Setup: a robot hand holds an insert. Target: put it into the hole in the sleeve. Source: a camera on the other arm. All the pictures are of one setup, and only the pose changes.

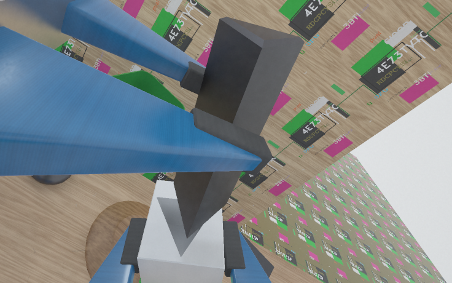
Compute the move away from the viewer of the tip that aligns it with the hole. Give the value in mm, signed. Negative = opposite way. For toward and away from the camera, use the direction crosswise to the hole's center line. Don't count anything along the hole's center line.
4
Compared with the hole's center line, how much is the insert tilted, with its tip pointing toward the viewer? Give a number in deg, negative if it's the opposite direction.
1
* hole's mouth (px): [185, 216]

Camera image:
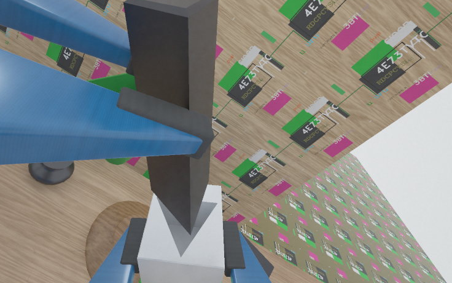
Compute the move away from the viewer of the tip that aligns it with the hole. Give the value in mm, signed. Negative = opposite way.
6
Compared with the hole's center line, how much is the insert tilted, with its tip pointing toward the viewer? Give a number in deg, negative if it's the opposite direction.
-1
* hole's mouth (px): [185, 216]

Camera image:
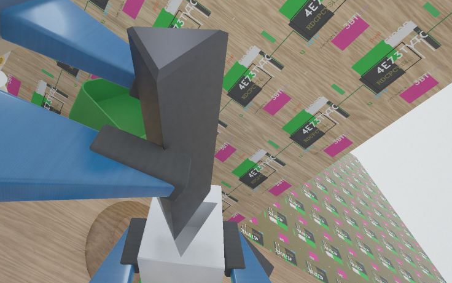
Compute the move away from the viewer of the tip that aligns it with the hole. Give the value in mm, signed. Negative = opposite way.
3
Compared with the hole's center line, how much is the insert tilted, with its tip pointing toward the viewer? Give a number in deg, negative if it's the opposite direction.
-10
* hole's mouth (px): [185, 216]

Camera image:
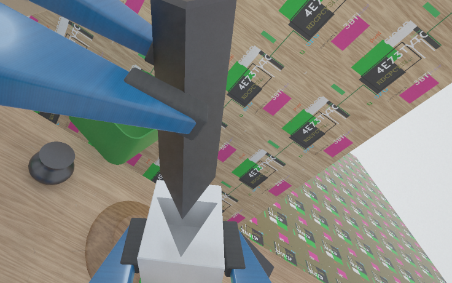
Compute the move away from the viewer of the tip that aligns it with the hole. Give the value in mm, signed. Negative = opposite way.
0
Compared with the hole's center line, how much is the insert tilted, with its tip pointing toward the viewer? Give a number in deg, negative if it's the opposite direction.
0
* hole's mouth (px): [185, 216]

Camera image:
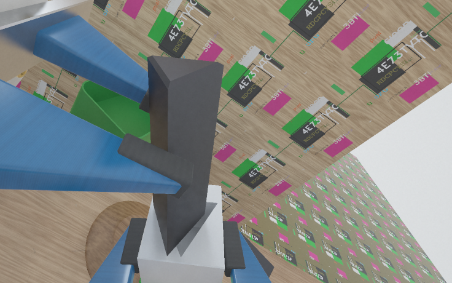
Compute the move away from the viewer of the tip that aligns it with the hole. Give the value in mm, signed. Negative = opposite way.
4
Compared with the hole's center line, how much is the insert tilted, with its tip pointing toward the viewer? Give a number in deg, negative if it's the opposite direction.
2
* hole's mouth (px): [185, 216]

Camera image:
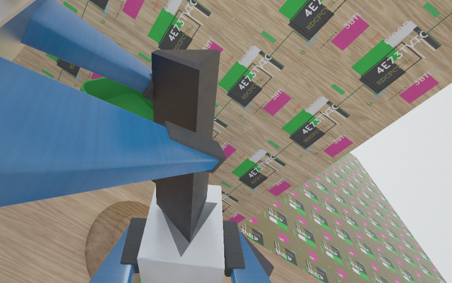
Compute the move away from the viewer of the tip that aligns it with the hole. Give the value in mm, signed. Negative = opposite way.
0
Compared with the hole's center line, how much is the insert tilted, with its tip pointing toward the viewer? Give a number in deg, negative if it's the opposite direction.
6
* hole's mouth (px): [185, 216]

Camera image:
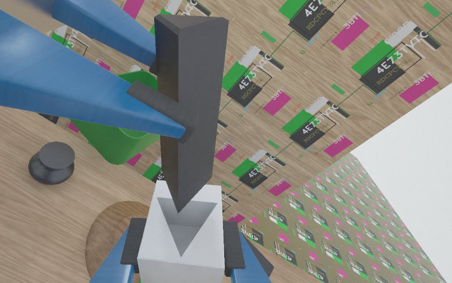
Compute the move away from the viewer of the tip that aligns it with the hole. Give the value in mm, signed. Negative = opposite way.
-7
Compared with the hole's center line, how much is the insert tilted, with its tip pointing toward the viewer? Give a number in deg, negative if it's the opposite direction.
0
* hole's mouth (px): [185, 216]

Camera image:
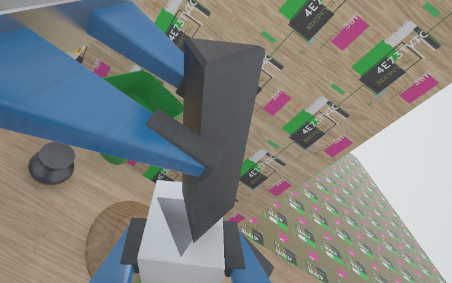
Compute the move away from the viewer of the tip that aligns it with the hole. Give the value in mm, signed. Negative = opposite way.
2
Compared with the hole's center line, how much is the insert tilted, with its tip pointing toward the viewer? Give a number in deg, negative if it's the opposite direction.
0
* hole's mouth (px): [185, 216]
